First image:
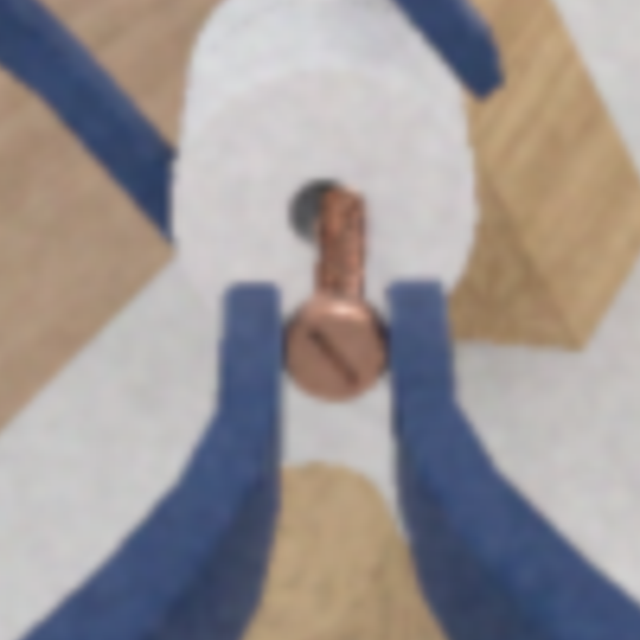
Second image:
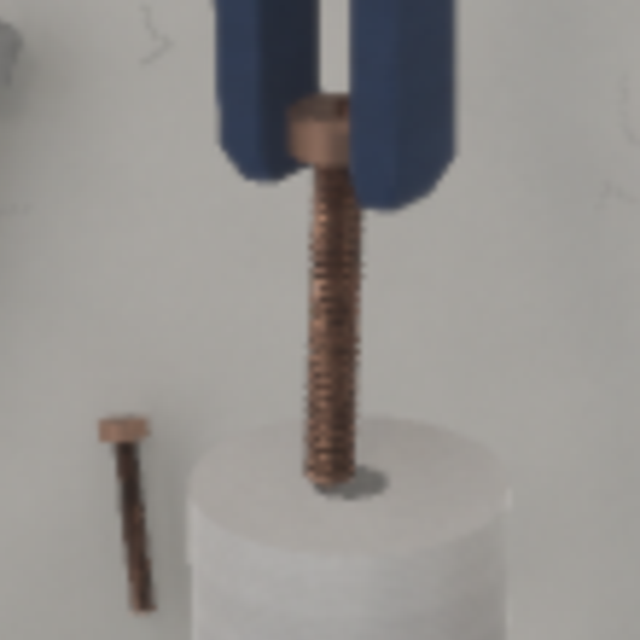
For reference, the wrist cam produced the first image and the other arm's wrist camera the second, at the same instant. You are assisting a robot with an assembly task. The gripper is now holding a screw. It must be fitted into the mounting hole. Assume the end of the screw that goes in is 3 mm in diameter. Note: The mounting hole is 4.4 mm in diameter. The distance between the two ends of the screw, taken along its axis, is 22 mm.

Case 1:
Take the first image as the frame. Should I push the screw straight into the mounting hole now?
No. Move the screw 1 mm left. Then guide it straight in.
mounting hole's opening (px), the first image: (323, 213)
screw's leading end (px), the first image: (343, 209)
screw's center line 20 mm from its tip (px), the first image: (335, 342)
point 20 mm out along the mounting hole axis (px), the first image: (322, 340)
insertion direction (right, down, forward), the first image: [0.00, -0.28, 0.96]
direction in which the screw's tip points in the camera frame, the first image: [0.03, -0.30, 0.95]
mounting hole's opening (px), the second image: (349, 481)
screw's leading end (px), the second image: (329, 475)
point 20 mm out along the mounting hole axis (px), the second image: (349, 147)
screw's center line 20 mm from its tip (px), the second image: (339, 141)
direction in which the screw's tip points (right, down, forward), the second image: [-0.03, 0.91, 0.42]
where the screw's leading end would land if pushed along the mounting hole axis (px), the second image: (329, 478)
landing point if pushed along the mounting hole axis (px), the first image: (343, 208)
